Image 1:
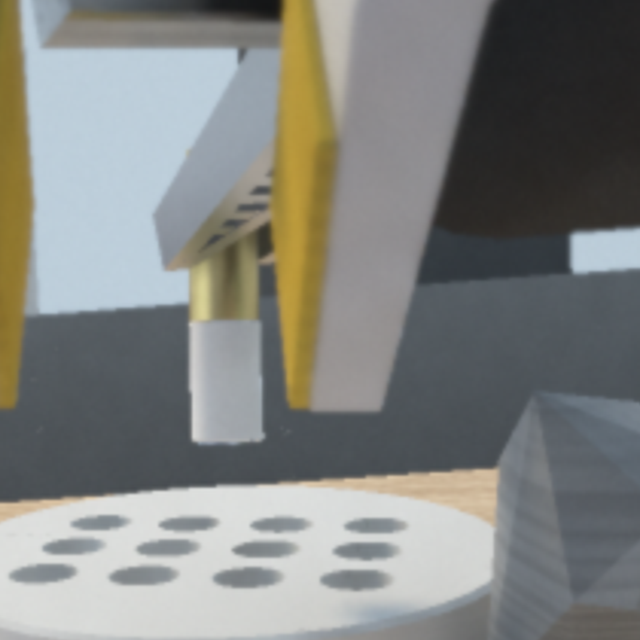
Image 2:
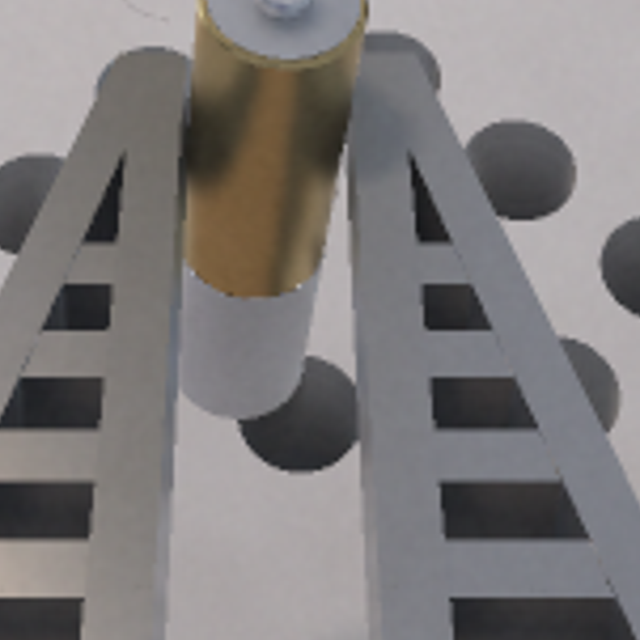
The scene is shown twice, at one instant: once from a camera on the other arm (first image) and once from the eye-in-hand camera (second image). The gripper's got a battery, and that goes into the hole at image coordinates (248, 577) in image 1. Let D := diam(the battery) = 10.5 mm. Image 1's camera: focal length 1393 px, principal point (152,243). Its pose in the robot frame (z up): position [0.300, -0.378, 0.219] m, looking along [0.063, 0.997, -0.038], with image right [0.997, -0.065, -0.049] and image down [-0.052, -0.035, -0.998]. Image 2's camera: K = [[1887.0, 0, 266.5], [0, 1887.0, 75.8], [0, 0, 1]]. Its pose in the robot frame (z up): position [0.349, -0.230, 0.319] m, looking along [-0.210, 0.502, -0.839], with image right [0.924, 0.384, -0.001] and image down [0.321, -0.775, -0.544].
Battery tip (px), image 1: (227,441)
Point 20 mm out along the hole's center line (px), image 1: (242,448)
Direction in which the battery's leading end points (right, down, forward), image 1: [0.02, 1.00, -0.08]
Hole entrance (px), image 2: (300,413)
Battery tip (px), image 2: (236,362)
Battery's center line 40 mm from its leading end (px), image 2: (278,40)
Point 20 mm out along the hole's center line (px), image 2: (303,316)
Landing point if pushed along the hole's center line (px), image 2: (240,467)
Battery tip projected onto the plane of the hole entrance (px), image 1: (234,591)

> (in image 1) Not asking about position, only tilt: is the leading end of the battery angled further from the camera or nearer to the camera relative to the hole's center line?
Nearer

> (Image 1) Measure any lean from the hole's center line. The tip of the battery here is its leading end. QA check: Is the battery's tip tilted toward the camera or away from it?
The tip is tilted 7° toward the camera.

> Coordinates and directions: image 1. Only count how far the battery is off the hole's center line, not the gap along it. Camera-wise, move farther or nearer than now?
Farther
